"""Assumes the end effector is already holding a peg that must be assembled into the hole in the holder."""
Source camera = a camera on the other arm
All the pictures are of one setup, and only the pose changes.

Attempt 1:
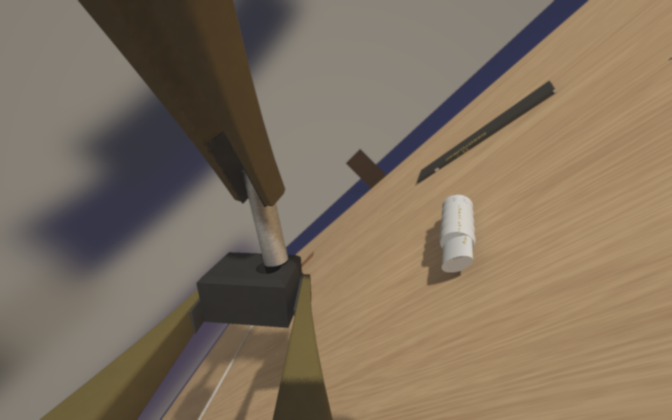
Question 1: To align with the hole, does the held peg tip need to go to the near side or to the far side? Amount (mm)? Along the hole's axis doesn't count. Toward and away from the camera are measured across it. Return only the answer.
near side, 2.7 mm
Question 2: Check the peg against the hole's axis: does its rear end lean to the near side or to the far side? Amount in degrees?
far side, 5°
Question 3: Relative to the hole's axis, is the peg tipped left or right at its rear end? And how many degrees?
left, 6°
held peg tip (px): [276, 260]
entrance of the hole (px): [268, 267]
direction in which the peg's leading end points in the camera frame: [0.15, 0.96, 0.25]

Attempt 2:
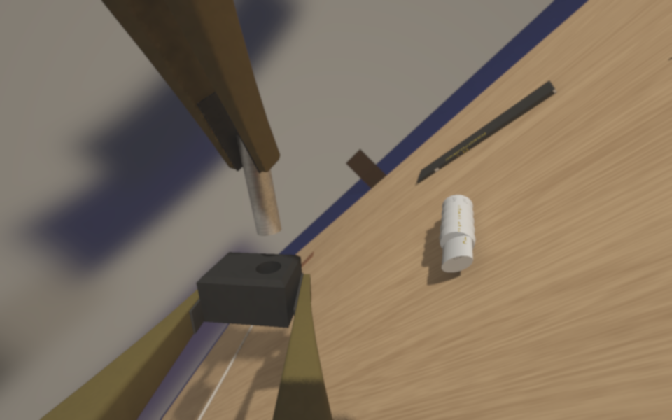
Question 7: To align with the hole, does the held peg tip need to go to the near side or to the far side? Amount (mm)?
near side, 4.9 mm
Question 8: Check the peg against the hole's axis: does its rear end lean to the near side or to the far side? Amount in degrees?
far side, 2°
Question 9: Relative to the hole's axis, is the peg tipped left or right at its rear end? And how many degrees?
left, 5°
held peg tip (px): [269, 231]
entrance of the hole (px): [268, 267]
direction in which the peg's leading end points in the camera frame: [0.11, 0.95, 0.29]

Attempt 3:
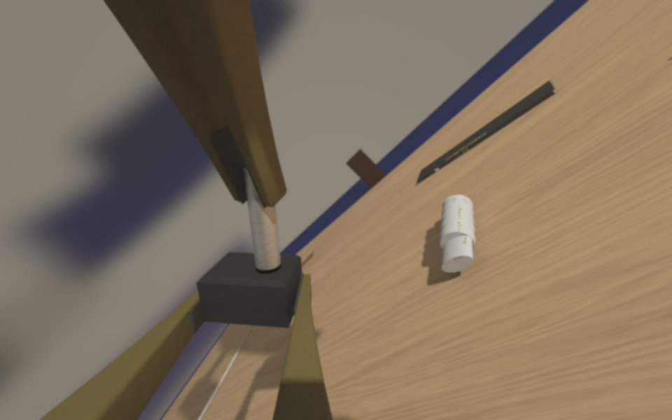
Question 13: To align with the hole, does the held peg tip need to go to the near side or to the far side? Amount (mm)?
0.0 mm
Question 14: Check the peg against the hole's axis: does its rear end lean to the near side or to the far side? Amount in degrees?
0°
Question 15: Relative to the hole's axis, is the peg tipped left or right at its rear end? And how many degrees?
0°
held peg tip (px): [268, 263]
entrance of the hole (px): [268, 267]
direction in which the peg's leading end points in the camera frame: [0.02, 0.95, 0.31]

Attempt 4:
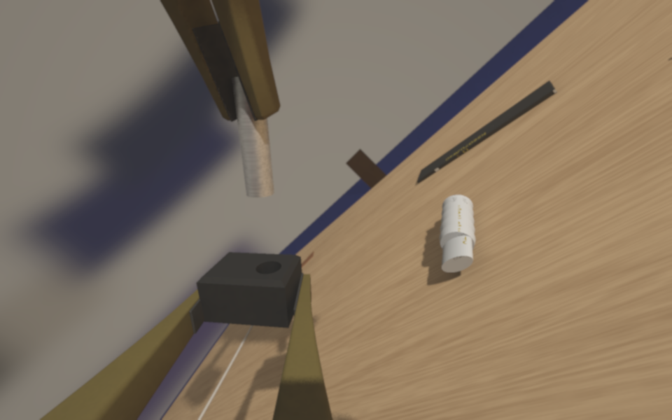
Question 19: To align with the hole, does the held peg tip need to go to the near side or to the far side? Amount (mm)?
0.0 mm
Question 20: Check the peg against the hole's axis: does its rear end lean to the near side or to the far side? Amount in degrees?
0°
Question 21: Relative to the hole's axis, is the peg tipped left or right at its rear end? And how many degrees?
0°
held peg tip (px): [260, 193]
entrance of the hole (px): [268, 267]
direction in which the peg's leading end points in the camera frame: [0.02, 0.95, 0.31]

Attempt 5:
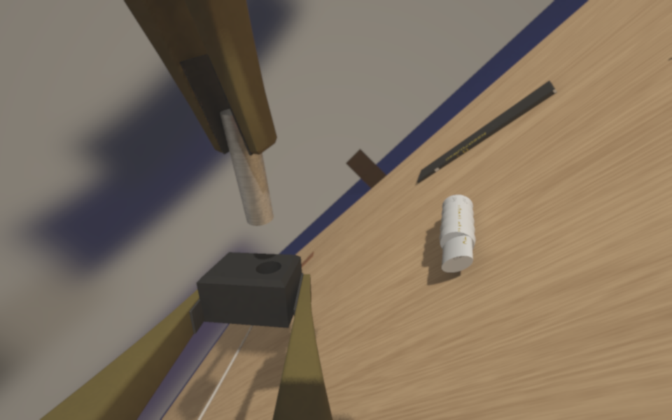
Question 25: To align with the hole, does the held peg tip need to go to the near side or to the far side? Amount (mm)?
far side, 1.0 mm
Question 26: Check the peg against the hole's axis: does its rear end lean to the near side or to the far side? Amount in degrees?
near side, 14°
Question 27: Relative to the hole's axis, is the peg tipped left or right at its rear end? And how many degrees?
left, 4°
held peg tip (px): [260, 218]
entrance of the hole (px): [268, 267]
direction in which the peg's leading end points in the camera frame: [0.02, 0.84, 0.54]

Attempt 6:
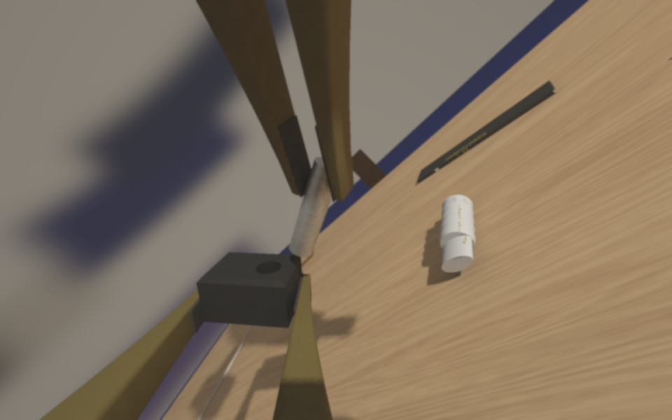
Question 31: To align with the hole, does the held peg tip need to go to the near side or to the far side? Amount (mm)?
near side, 0.8 mm
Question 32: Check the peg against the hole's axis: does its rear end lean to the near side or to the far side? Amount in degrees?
near side, 14°
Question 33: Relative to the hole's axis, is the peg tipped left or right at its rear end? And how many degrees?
right, 16°
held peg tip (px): [300, 249]
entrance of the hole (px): [268, 267]
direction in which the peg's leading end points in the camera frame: [-0.30, 0.84, 0.45]

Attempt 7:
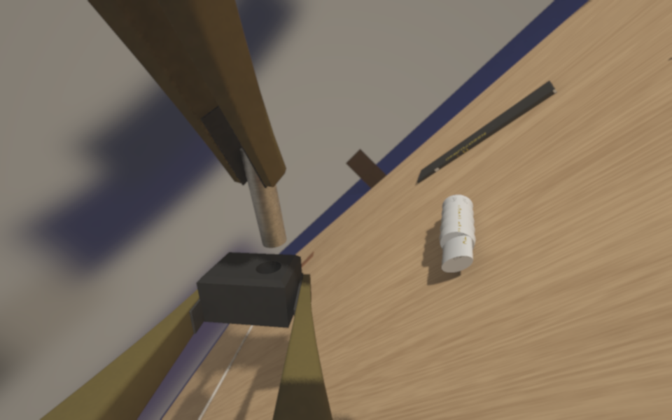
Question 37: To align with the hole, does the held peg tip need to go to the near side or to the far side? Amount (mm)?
near side, 3.5 mm
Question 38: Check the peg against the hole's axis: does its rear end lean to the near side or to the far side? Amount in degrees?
near side, 6°
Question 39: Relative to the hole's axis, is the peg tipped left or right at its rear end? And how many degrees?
left, 6°
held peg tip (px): [274, 241]
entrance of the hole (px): [268, 267]
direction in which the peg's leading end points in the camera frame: [0.08, 0.90, 0.43]

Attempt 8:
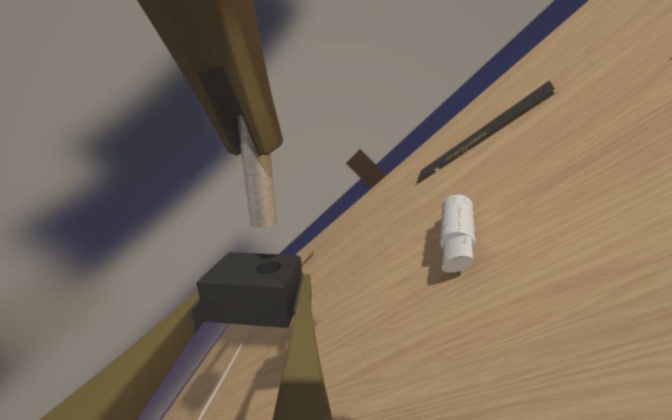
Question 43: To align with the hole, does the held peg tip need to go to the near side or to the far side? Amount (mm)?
far side, 0.1 mm
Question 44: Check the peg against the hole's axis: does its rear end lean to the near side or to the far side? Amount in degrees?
0°
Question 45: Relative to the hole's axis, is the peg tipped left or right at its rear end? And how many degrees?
0°
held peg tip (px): [263, 222]
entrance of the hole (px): [268, 267]
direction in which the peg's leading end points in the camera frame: [0.02, 0.95, 0.31]
